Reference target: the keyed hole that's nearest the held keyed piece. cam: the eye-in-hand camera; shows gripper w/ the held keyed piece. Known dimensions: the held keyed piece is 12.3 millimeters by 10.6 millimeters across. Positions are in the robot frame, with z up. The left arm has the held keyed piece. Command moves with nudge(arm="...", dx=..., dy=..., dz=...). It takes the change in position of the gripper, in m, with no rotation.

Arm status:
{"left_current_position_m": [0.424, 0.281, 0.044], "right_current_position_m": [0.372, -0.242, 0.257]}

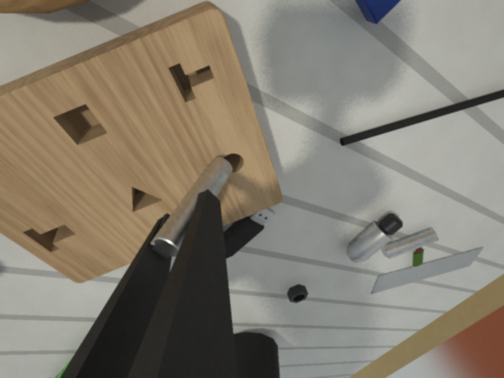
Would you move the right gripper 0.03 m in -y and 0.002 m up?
nudge(arm="right", dx=0.000, dy=-0.030, dz=0.002)
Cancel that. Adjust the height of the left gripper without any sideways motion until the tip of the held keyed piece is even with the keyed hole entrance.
nudge(arm="left", dx=0.000, dy=0.000, dz=-0.004)
